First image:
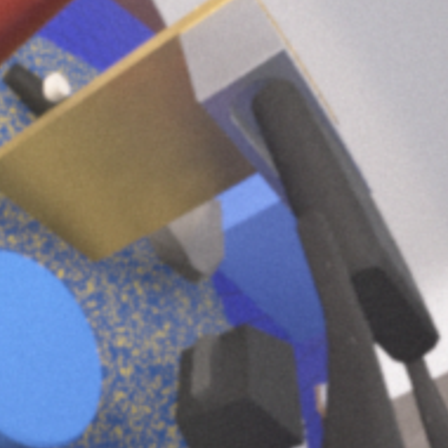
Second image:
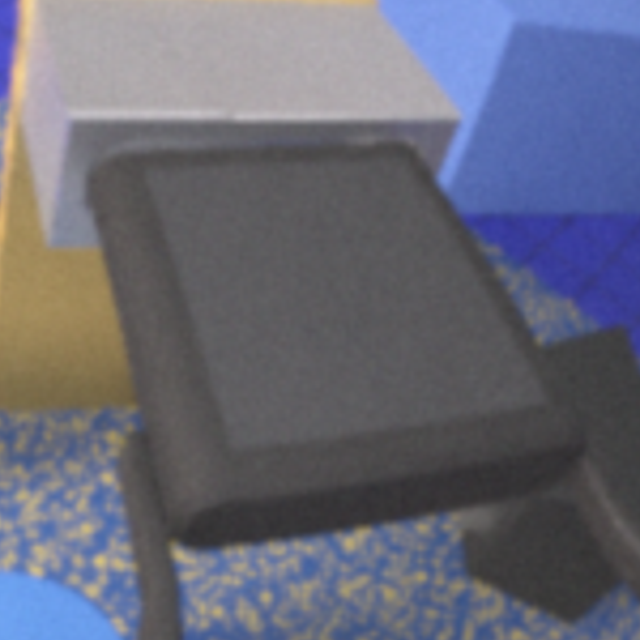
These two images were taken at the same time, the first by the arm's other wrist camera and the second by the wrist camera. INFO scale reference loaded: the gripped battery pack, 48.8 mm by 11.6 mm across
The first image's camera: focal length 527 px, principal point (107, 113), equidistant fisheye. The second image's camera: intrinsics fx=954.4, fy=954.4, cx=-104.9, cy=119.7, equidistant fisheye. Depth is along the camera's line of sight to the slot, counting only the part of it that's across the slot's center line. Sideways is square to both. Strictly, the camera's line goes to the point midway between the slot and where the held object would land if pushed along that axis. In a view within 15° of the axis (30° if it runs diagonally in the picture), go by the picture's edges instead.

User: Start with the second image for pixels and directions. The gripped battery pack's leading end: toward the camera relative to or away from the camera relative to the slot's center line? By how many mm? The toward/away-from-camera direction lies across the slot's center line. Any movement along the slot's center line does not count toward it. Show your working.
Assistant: The second image: leading end at (260, 175), slot at (264, 184)
The first image: leading end at (312, 146), slot at (298, 153)
Let g be the gap along the axis, d the offset away from the second image's camera, and s the offset to the right in the second image
s ≈ 0.1 mm
In the second image it looks -1.3 mm out along the axis: 0.71 g + 0.71 d = -1.3
In the first image it looks 3.8 mm across the axis (right is positive): -0.74 d + 0.67 s = 3.8
Solving: g = 3.2 mm, d = -5.0 mm
Answer: 5.0 mm toward
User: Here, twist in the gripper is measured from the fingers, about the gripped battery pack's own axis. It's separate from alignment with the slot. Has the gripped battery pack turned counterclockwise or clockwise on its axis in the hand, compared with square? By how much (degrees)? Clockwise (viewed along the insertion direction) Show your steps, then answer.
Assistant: Across its leading end, its midline runs from (96, 181) to (405, 167)
Square in the fingers, that would run from (96, 181) to (405, 167)
So it's rolled about 0°
Answer: 0 deg
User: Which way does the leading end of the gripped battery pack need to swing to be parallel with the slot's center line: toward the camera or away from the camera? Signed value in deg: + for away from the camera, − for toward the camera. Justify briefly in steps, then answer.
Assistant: If it were straight, the gripped battery pack would be seen about 44° from end-on
It's seen about 43° from end-on
Its rear end leans 44 - 43 = 1° toward the camera, so its leading end points away from the camera
Answer: -1
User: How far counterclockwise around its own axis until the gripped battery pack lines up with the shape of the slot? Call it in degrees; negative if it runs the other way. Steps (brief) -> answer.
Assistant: Across its leading end, its midline runs from (96, 181) to (405, 167)
Matched to the slot, that would run from (97, 175) to (403, 174)
So it's rolled about 3° counterclockwise
Answer: -3
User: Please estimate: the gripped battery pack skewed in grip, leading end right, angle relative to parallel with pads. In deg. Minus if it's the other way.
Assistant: 1
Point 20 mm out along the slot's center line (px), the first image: (322, 208)
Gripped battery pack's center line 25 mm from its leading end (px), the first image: (347, 218)
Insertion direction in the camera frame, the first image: [-0.01, -0.58, 0.81]
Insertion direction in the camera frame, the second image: [-0.01, -0.58, 0.81]
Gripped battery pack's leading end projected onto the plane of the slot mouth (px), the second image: (253, 160)
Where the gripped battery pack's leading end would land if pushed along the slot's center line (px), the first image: (308, 138)
